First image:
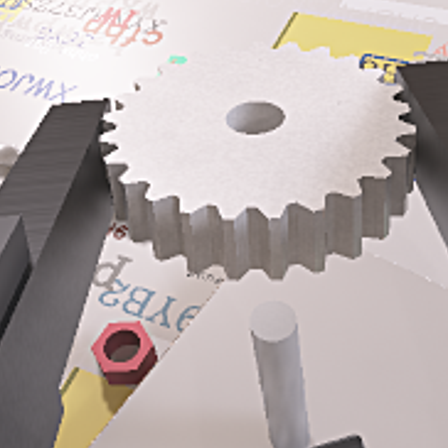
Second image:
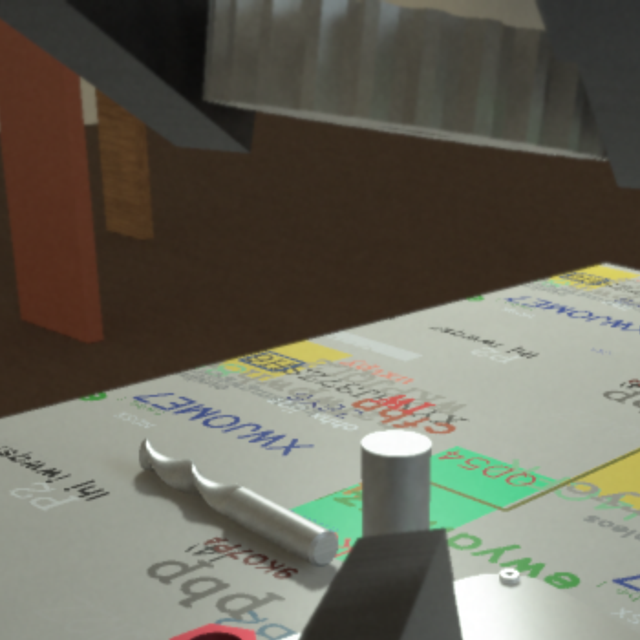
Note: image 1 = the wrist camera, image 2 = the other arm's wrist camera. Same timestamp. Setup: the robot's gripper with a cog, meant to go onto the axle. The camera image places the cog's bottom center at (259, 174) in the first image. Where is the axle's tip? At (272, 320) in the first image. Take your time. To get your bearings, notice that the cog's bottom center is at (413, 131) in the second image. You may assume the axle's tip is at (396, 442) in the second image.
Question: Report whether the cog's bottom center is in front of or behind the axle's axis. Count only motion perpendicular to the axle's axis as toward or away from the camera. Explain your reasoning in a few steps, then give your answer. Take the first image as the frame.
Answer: The first image: bottom at (259, 174), axle at (272, 320)
The second image: bottom at (413, 131), axle at (396, 442)
Let g be the gap along the axis, d the offset away from the first image's camera, and s the offset to the right in the first image
s ≈ 1.3 mm
In the first image it looks 25.5 mm out along the axis: 0.54 g + 0.84 d - 0.01 s = 25.5
In the second image it looks 40.8 mm out along the axis: 0.93 g + 0.34 d - 0.09 s = 40.8
Solving: g = 43.0 mm, d = 2.7 mm
Final answer: Behind
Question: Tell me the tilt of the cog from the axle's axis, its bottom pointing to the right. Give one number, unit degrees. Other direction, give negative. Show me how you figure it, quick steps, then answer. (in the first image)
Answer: Bottom at (259, 174)
10 mm back along its center line: (256, 129)
If it were straight, that would be at (253, 136)
The difference has a component of 3.3 px to the right
At about 5.84 px/mm, that's 3.3 / 5.84 = 0.6 mm
Its tail end leans asin(0.6 / 10) = 3° that way, so its bottom points to the left
Final answer: -3
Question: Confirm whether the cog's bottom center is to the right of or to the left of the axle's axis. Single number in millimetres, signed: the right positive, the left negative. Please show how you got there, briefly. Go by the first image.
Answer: Bottom at (259, 174), axle at (272, 320)
Gap along the axis ≈ 42.8 mm
Pushed straight on, it lands at (277, 308)
Its miss has a component of 6.0 px to the right
Scale that way ≈ 4.75 px/mm
Offset = 6.0 / 4.75 = 1.3 mm
Final answer: 1.3
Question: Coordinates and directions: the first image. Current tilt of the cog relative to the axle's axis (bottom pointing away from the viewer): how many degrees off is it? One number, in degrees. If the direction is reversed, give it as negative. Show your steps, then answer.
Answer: If it were straight, the cog would be seen about 42° from end-on
It's seen about 52° from end-on
Its tail end leans 52 - 42 = 10° away from the viewer, so its bottom points toward the viewer
Final answer: -10
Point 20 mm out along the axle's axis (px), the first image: (264, 263)
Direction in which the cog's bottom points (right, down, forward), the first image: [0.09, 0.83, 0.54]
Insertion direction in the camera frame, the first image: [0.14, 0.72, 0.68]
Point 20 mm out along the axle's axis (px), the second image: (397, 305)
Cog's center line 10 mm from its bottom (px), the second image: (422, 51)
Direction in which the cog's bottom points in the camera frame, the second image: [-0.14, 0.95, 0.27]
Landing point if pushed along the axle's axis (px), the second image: (409, 437)
